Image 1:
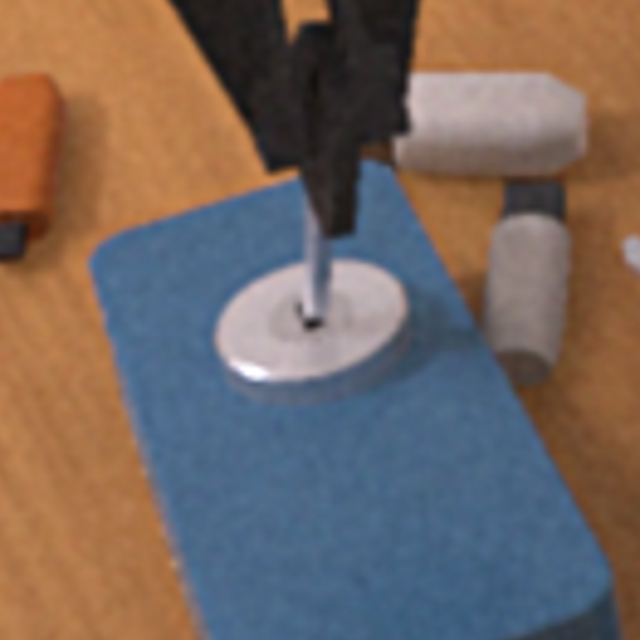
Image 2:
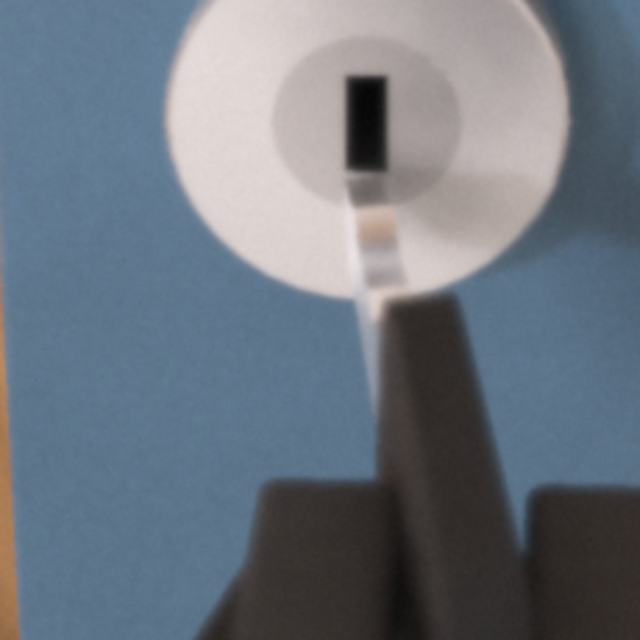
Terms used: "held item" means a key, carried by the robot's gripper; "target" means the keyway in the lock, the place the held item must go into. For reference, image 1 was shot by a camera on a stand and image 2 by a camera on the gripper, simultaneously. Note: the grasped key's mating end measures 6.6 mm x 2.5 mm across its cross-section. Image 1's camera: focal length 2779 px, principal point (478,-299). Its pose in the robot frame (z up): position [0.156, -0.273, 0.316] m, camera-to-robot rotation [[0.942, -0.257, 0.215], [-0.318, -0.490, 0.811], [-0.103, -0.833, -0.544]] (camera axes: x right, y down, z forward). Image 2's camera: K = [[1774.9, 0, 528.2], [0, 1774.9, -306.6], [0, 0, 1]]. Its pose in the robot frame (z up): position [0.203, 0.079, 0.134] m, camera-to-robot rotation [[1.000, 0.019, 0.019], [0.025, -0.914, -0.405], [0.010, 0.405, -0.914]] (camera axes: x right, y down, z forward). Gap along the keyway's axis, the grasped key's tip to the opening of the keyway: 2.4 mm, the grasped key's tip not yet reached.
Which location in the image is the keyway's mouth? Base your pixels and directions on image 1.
(310,315)
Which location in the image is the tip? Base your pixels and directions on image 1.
(313,315)
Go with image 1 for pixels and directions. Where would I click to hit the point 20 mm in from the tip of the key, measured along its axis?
(320,199)
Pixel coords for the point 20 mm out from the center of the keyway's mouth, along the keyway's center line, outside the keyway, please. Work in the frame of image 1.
(283,194)
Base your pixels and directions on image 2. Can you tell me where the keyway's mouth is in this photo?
(366,123)
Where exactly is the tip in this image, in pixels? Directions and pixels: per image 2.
(363,190)
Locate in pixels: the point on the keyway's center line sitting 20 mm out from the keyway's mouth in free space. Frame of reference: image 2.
(339,292)
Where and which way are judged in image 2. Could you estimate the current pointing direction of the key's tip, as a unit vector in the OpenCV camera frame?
[-0.21, -0.38, 0.90]
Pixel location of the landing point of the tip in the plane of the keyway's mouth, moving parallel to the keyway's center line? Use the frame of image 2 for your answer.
(366,172)
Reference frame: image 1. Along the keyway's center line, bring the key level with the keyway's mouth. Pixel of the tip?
(316,329)
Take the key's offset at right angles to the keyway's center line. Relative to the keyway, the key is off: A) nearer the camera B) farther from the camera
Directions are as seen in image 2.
B
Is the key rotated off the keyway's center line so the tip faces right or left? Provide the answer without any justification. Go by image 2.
left
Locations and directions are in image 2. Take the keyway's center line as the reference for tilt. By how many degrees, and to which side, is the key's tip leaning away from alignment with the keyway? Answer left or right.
13 degrees, left
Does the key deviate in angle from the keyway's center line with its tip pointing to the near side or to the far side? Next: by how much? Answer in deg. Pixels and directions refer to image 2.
near side, 8 deg
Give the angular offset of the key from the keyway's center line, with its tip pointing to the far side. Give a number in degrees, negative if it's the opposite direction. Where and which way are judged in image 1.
+8
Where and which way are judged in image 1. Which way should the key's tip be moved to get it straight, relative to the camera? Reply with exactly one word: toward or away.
toward
